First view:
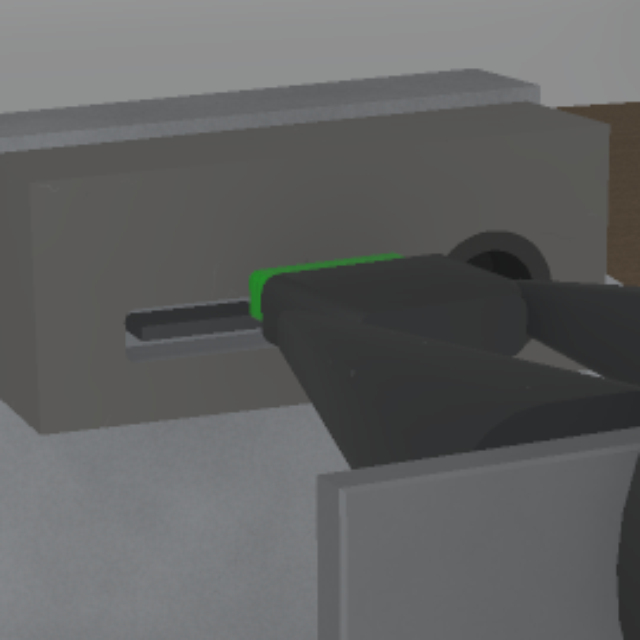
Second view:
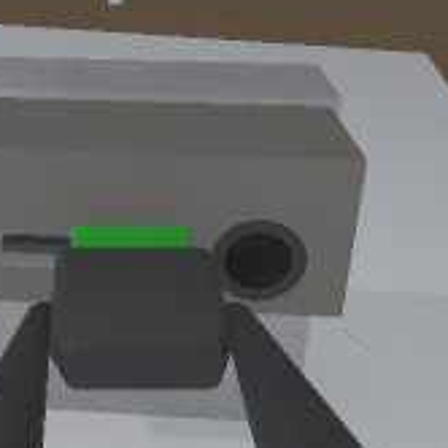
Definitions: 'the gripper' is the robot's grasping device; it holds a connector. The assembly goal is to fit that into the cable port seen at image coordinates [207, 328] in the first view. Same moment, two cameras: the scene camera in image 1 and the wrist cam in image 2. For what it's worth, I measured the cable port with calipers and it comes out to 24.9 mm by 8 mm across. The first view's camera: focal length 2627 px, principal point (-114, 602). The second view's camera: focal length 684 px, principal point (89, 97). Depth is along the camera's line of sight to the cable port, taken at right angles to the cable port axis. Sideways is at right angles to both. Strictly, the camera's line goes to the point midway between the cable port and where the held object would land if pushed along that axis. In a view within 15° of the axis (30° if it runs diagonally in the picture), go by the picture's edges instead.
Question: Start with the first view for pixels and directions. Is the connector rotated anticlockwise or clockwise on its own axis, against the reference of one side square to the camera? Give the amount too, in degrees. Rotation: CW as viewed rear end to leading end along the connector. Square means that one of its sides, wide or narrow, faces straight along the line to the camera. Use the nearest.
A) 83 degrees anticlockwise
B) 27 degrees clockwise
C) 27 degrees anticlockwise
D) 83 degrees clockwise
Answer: C
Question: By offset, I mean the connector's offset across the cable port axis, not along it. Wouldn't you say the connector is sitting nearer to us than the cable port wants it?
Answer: No
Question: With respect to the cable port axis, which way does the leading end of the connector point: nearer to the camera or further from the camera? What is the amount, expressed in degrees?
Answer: 4 degrees nearer
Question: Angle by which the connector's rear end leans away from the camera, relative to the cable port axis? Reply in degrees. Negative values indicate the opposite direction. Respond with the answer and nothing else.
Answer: 4
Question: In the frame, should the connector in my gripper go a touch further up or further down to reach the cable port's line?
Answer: down
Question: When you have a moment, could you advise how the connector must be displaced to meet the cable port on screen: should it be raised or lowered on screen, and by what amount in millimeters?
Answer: Lowered, 13.8 mm
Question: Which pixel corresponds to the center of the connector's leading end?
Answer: (324, 285)
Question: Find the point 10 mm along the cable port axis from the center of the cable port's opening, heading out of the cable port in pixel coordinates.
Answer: (229, 342)
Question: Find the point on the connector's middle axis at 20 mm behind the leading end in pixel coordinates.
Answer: (387, 311)
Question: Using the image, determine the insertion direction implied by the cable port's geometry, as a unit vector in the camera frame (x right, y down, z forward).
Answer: [-0.21, -0.30, 0.93]
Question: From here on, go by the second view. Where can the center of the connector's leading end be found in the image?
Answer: (130, 239)
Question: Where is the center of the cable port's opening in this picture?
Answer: (45, 252)
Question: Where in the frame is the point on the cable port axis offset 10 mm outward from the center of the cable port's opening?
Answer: (38, 280)
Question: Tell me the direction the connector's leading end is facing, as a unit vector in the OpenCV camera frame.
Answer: [0.00, -0.37, 0.93]
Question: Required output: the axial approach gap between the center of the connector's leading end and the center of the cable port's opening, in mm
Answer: 1.1
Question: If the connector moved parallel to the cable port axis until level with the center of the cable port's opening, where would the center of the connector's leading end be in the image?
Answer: (130, 236)
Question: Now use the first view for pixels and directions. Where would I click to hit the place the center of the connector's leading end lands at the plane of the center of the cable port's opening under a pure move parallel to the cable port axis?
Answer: (322, 284)
